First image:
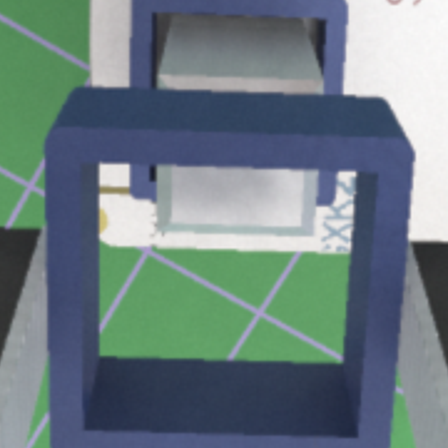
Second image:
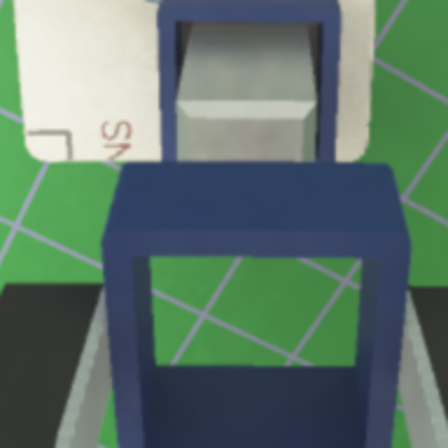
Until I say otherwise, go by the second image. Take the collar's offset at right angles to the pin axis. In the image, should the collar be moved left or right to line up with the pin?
Left
